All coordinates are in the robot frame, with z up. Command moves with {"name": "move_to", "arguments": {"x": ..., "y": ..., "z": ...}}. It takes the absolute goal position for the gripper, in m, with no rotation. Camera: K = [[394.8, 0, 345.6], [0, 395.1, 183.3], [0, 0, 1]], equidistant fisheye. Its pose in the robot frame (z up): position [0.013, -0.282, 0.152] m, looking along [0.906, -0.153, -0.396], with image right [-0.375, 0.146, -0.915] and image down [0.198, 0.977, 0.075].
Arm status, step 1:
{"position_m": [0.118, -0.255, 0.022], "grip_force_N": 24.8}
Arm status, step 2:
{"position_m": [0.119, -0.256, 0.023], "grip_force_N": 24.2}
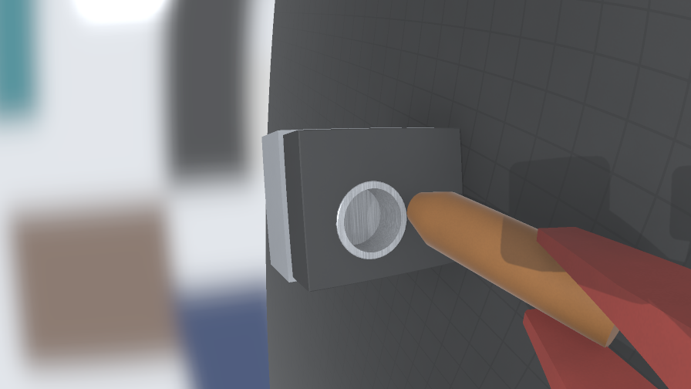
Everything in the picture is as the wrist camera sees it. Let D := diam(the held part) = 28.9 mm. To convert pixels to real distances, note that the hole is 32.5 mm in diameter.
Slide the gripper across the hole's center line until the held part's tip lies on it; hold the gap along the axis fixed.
{"name": "move_to", "arguments": {"x": 0.120, "y": -0.252, "z": 0.047}}
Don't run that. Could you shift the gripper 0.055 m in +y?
{"name": "move_to", "arguments": {"x": 0.119, "y": -0.201, "z": 0.023}}
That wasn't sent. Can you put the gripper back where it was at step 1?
{"name": "move_to", "arguments": {"x": 0.118, "y": -0.255, "z": 0.022}}
